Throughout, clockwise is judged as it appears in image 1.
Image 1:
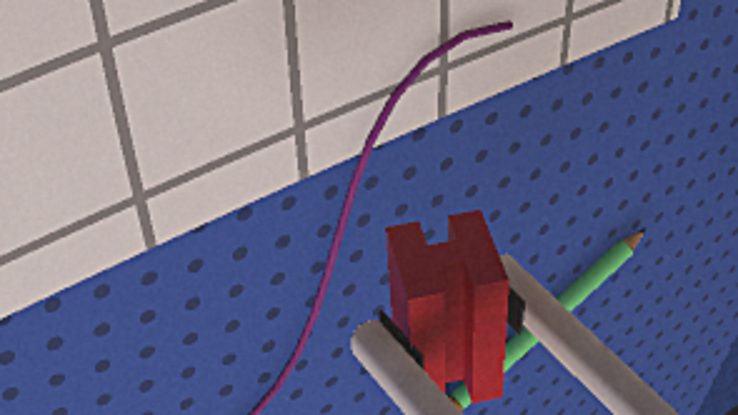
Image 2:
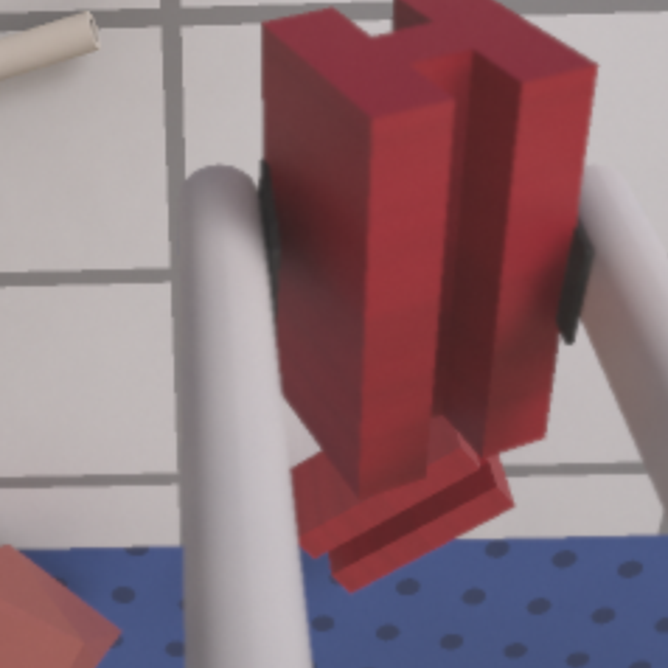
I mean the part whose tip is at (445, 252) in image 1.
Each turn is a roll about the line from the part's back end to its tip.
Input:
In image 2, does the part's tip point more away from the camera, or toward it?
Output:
Away
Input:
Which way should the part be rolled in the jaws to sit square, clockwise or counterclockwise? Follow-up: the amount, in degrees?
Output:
21° counterclockwise
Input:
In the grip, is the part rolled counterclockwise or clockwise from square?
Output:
Clockwise
